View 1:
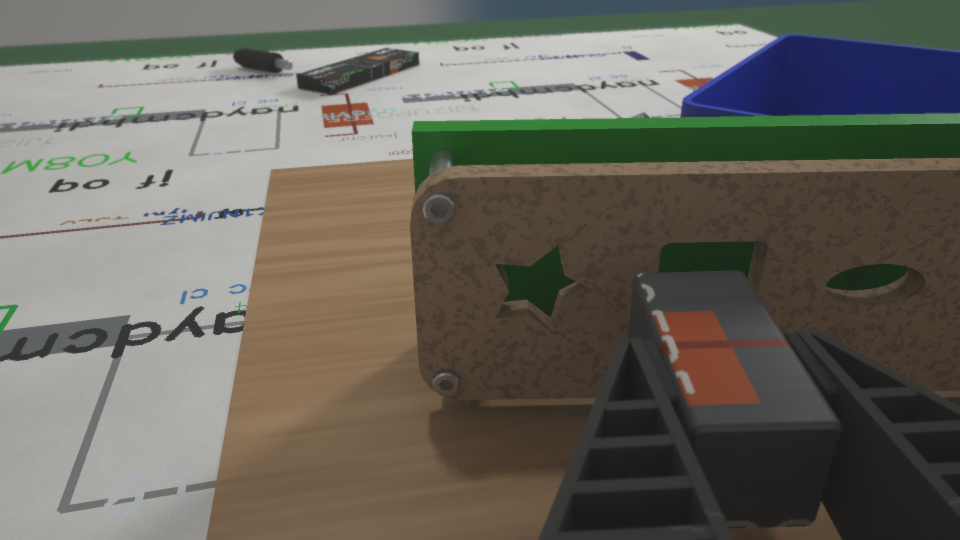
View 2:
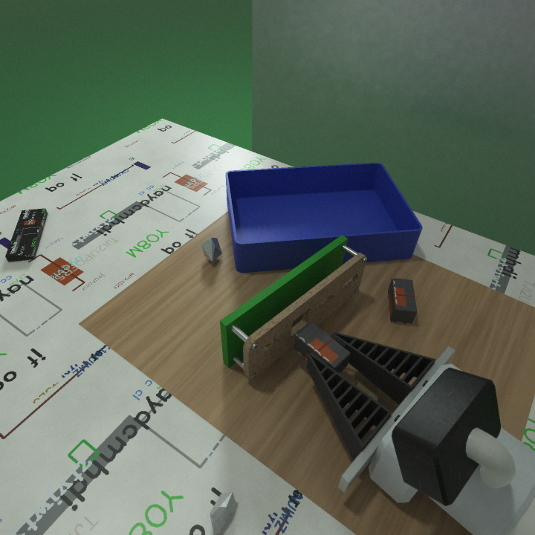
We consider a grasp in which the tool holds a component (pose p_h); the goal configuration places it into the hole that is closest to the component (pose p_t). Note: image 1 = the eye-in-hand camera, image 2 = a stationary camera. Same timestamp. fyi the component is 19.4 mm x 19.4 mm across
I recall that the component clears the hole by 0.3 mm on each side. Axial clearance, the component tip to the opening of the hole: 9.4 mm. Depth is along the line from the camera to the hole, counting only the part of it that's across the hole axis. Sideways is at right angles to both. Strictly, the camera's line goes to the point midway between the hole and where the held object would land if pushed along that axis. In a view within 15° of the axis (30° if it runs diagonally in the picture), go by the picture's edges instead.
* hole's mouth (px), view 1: (707, 288)
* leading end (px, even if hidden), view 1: (682, 316)
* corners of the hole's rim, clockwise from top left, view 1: (661, 242), (769, 240), (750, 330), (650, 332)
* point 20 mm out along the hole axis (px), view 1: (743, 349)
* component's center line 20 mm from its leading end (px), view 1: (714, 386)
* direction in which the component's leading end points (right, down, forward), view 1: [0.00, -0.50, 0.87]
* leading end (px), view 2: (302, 334)
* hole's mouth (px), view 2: (300, 322)
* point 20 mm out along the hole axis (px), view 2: (318, 337)
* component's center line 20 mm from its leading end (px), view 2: (321, 350)
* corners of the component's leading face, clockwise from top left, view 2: (295, 334), (311, 321), (309, 335), (294, 347)
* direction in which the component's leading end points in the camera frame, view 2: [-0.69, -0.53, 0.50]
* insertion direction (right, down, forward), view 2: [-0.70, -0.52, 0.50]
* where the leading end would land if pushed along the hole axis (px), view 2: (293, 327)
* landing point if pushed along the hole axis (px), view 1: (669, 289)
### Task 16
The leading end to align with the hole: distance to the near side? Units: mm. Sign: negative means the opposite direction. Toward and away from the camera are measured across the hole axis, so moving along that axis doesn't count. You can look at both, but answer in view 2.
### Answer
-3.8
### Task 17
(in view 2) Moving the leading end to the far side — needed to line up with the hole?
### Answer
yes
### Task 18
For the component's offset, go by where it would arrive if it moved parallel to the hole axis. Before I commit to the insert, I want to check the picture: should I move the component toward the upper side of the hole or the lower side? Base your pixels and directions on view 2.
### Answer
Move it toward the upper side in the picture.
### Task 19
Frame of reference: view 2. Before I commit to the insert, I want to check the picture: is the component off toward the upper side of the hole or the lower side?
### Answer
It's off toward the lower side in the picture.
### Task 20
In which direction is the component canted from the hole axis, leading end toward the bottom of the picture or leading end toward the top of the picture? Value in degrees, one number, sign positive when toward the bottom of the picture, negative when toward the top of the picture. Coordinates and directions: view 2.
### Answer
-1
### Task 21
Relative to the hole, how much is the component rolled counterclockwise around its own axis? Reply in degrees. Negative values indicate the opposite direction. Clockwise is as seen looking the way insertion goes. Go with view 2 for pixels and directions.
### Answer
1
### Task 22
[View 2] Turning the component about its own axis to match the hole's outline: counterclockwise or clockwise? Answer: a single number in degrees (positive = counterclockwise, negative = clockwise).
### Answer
-1
